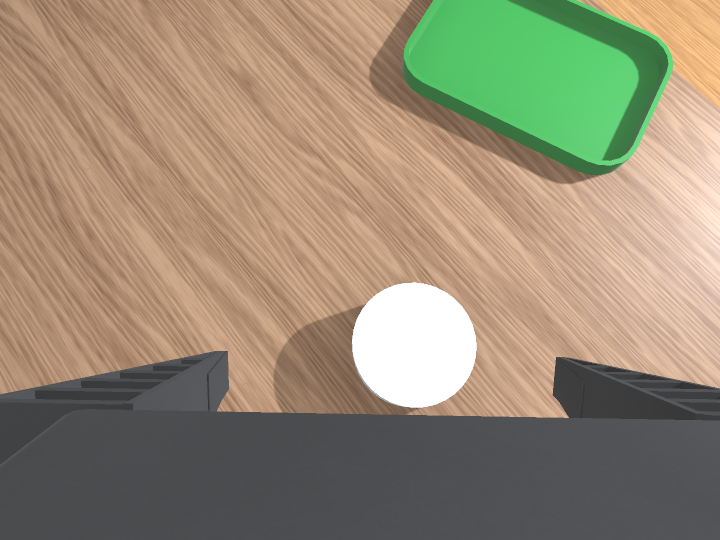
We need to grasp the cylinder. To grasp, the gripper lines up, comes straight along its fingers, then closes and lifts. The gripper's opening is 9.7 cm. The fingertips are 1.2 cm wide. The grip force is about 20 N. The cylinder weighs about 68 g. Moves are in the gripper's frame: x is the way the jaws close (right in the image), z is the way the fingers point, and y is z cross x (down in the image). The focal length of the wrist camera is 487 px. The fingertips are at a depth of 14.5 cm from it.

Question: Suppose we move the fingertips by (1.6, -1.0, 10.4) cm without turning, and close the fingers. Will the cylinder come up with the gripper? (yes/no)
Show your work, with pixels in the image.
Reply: Open fingertips: (315, 274) and (507, 278)
Their height above the table: 3.4 cm
Way in: clear.
Between the pads: nothing. They close 0.8 cm short of it.
Answer: no

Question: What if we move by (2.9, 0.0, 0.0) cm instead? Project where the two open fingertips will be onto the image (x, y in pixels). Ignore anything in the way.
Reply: (325, 371) and (650, 377)

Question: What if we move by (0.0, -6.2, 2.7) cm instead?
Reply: (245, 162) and (538, 167)

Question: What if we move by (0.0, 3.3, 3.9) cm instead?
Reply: (257, 413) and (508, 418)

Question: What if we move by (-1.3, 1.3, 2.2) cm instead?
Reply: (209, 381) and (488, 386)

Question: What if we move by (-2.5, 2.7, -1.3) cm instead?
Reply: (130, 476) and (476, 482)

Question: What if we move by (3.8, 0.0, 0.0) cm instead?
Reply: (355, 372) and (680, 378)

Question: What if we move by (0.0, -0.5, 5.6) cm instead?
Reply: (265, 308) and (501, 312)

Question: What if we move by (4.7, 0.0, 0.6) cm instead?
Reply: (383, 365) and (696, 371)
